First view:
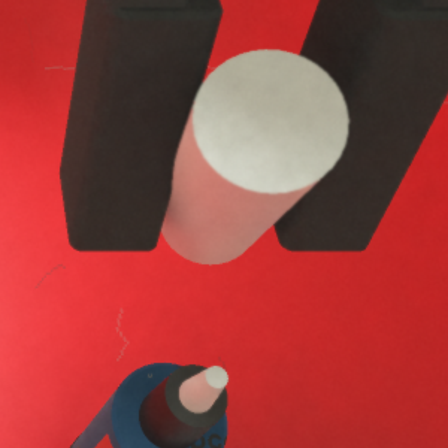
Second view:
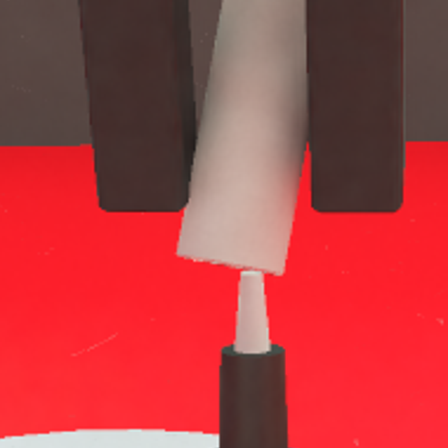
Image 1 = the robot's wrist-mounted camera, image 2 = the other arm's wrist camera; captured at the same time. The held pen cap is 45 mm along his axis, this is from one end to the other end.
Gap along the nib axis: 0.004 m
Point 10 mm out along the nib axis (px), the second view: [250, 190]
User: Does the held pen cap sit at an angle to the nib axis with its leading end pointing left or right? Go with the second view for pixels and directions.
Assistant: Left
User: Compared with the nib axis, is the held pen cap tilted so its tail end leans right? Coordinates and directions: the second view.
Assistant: Yes
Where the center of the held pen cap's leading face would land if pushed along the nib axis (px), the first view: [199, 229]
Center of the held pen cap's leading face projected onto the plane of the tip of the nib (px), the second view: [230, 304]
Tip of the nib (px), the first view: [216, 377]
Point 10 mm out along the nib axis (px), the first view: [241, 354]
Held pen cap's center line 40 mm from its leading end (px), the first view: [260, 134]
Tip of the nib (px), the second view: [251, 272]
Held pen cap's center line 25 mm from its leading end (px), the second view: [270, 40]
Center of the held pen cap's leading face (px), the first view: [208, 216]
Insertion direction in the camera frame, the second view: [0.01, 0.97, 0.24]
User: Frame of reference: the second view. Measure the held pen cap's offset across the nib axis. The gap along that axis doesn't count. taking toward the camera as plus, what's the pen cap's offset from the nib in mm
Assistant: +19 mm
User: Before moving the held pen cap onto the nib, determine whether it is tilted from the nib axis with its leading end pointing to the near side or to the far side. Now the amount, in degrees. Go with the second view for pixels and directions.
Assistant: Near side, 11°
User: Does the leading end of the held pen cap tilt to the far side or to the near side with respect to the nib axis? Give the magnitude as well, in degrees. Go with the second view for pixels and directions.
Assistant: Near side, 11°
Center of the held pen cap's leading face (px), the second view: [229, 266]
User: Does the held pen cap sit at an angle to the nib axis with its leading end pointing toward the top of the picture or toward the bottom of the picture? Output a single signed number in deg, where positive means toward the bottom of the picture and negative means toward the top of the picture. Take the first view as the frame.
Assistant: -12
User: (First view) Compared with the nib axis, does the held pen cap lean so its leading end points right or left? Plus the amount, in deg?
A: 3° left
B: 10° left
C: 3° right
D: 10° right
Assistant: D
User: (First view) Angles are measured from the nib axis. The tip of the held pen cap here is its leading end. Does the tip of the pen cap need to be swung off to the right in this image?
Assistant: No.
